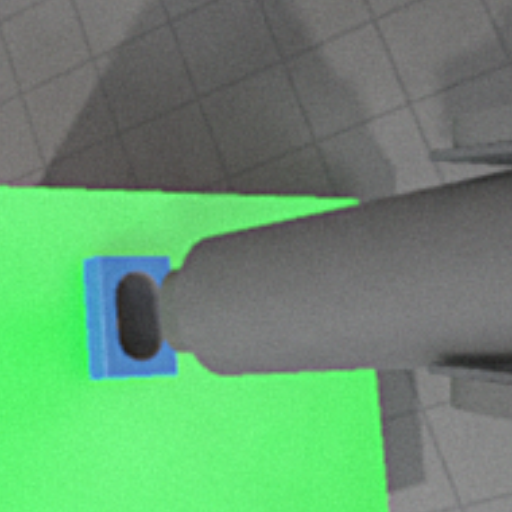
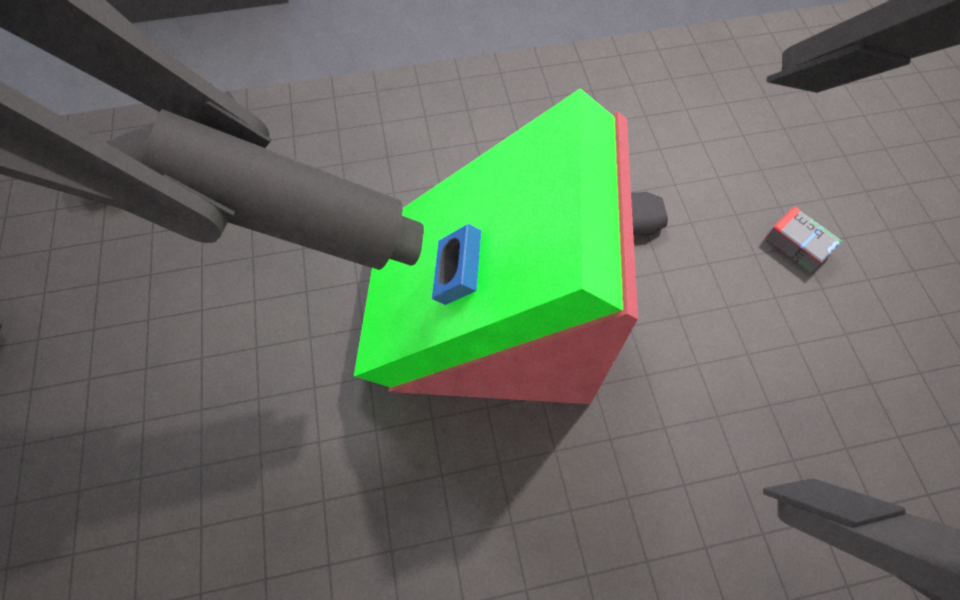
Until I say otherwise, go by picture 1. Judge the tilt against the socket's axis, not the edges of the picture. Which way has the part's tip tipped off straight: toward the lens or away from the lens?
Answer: Toward the lens, by 10°.
